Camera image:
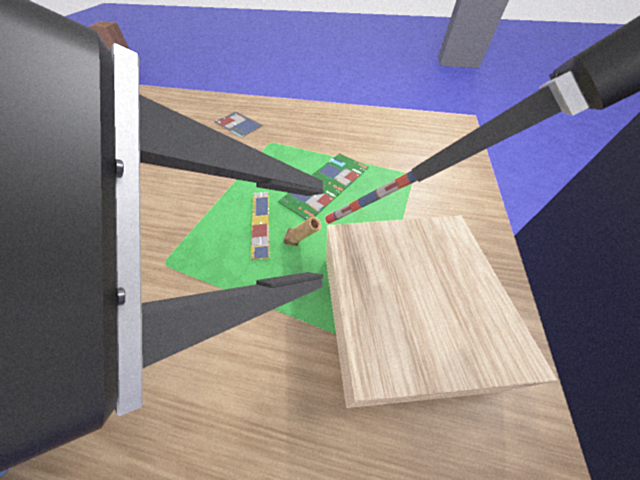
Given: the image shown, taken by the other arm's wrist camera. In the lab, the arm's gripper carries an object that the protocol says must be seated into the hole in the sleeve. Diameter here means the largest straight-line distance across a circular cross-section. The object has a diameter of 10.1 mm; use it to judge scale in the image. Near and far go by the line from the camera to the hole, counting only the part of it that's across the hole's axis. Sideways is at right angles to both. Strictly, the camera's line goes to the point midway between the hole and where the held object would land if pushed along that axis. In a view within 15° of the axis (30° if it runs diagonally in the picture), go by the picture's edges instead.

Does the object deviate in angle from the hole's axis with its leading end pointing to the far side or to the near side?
near side
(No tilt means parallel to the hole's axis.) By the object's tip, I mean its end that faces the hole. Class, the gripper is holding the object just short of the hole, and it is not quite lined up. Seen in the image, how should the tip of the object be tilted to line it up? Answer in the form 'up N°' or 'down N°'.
down 3°
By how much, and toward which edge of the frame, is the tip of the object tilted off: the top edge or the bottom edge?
3° toward the top edge
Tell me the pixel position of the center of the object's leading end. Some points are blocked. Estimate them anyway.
(327, 220)
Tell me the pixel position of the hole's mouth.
(315, 223)
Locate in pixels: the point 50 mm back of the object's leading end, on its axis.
(365, 200)
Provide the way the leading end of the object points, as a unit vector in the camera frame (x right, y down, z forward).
[-0.68, 0.31, 0.66]
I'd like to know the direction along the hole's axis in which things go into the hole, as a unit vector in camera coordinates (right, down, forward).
[-0.63, 0.34, 0.70]
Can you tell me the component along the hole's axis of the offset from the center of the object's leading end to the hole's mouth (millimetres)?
19.7 mm
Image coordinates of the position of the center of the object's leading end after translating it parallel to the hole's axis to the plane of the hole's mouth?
(315, 227)
